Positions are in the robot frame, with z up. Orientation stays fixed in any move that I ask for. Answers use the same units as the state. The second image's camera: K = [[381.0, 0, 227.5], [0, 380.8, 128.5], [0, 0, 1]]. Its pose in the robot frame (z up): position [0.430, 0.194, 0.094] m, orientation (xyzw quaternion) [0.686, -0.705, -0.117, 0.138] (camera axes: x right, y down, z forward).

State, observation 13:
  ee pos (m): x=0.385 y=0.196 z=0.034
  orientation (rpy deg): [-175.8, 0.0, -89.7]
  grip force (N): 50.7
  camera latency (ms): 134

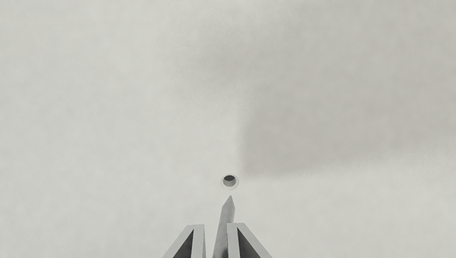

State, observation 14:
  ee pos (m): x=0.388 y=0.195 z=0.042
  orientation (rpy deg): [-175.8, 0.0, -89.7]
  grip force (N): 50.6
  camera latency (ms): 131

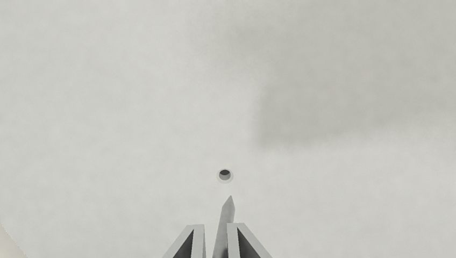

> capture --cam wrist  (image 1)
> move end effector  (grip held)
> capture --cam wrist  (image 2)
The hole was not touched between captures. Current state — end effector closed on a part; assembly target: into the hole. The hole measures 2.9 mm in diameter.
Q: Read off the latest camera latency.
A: 131 ms

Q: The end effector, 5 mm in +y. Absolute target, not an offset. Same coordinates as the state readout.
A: x=0.388 y=0.200 z=0.042
